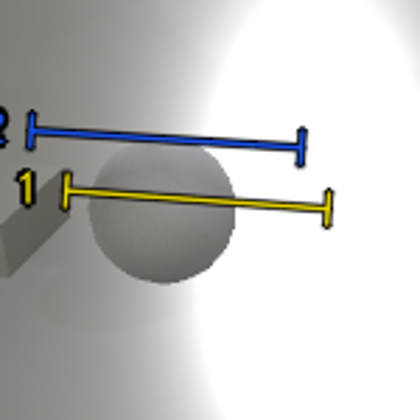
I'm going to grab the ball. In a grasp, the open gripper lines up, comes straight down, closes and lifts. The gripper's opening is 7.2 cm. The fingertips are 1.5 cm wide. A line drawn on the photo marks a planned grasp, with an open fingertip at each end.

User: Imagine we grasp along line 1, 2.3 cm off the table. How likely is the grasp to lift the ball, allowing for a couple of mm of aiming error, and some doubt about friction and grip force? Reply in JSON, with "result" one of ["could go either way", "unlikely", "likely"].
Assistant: {"result": "likely"}
